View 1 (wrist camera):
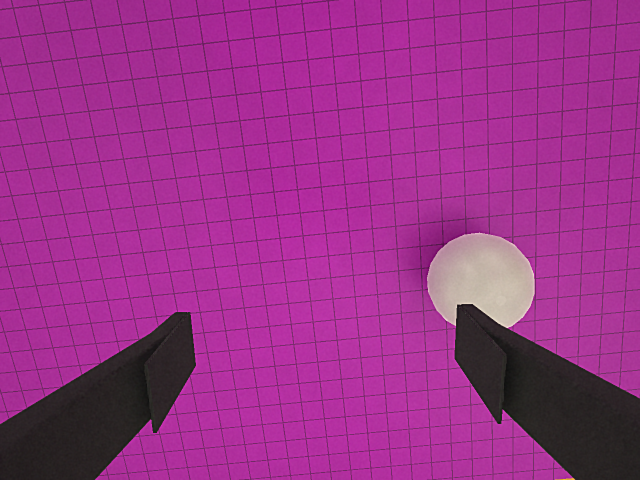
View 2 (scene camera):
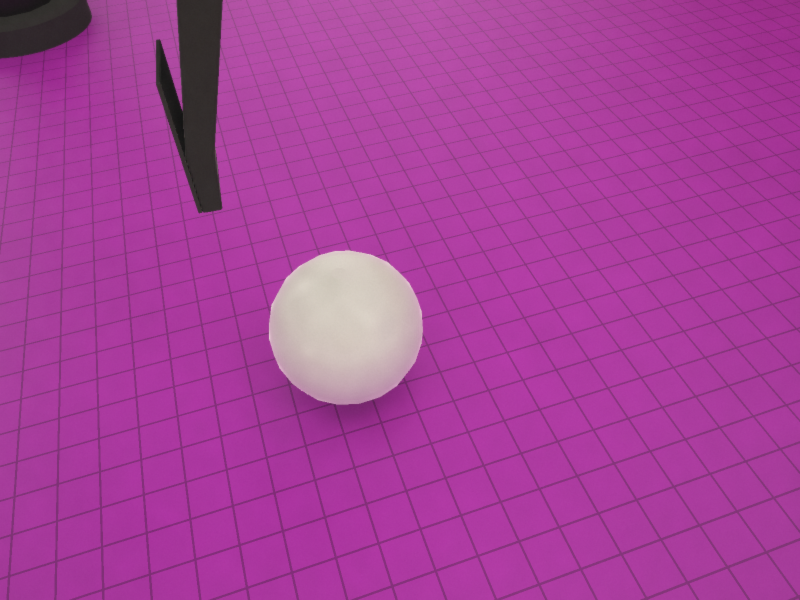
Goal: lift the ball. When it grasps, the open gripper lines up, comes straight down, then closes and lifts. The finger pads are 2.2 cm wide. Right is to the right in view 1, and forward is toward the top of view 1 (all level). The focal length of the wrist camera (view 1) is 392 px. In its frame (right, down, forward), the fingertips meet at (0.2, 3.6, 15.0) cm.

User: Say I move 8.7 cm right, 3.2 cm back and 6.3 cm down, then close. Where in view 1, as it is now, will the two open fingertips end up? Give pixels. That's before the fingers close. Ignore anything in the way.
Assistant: (389, 341) and (569, 336)

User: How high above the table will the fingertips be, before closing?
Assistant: 3.1 cm

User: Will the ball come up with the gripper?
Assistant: No
